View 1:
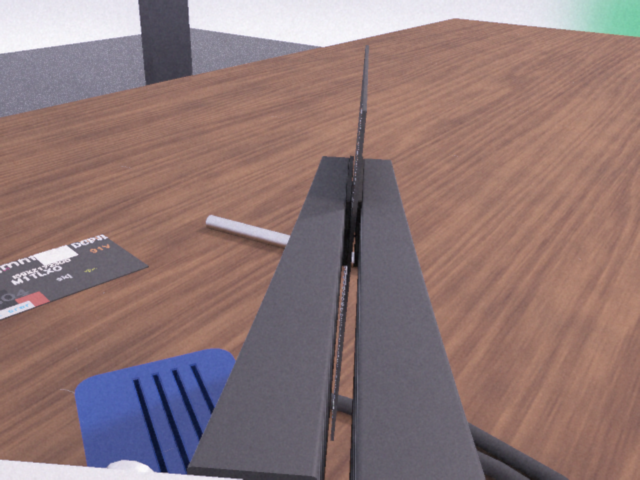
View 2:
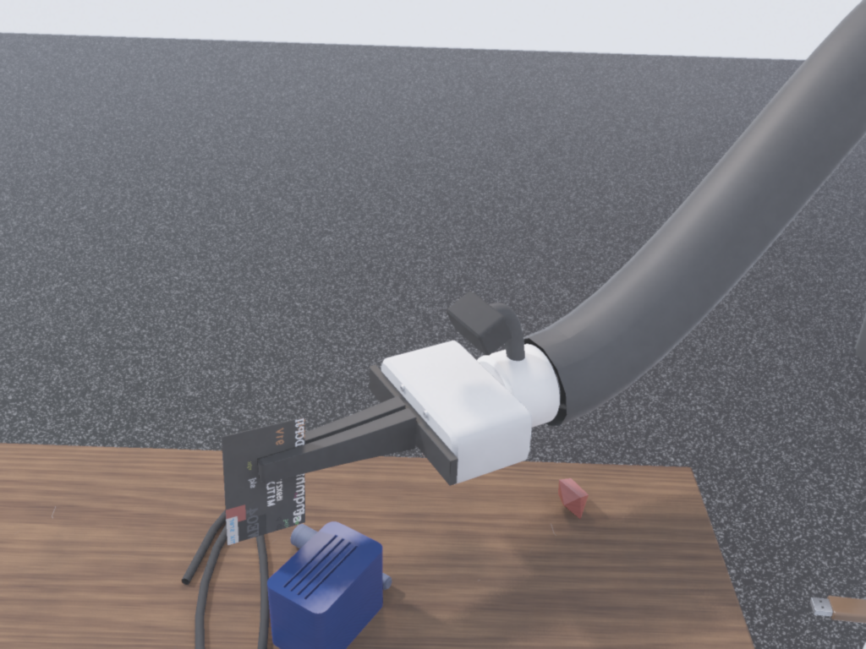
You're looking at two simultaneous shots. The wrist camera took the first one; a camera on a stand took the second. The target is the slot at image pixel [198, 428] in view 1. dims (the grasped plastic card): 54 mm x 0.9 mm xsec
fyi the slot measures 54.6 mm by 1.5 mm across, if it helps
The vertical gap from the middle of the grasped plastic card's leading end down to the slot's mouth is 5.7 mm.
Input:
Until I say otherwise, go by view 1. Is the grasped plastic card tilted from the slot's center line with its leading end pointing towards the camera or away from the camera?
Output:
away

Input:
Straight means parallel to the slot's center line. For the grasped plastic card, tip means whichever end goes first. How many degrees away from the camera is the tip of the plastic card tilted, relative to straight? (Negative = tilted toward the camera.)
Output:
4°

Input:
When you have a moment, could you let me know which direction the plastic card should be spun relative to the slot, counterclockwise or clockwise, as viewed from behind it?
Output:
Counterclockwise

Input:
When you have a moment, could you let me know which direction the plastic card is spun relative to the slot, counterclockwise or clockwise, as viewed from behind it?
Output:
Clockwise

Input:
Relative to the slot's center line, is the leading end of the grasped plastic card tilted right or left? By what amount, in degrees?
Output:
2° left

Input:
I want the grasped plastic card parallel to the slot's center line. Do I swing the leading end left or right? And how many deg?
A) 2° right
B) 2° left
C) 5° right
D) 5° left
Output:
A

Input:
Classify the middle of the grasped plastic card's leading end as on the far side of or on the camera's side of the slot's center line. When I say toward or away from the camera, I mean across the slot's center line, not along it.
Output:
far side

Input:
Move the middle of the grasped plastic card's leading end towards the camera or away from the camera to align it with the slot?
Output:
towards
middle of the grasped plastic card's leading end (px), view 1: (337, 369)
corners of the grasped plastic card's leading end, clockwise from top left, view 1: (339, 316), (342, 316), (334, 437), (330, 436)
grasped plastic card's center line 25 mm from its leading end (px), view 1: (344, 298)
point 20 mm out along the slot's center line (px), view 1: (193, 367)
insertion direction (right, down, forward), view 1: [-0.03, 0.90, 0.44]
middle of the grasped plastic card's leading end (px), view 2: (267, 533)
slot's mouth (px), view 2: (318, 563)
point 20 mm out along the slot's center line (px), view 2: (316, 541)
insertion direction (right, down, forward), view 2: [-0.03, 0.86, 0.52]
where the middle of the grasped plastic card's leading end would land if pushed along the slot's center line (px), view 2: (267, 539)
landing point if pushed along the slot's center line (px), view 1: (336, 385)

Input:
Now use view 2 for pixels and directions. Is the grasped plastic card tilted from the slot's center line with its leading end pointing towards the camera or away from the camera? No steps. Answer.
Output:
towards

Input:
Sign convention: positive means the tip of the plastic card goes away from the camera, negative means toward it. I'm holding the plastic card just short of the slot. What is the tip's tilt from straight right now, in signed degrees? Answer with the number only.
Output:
-3
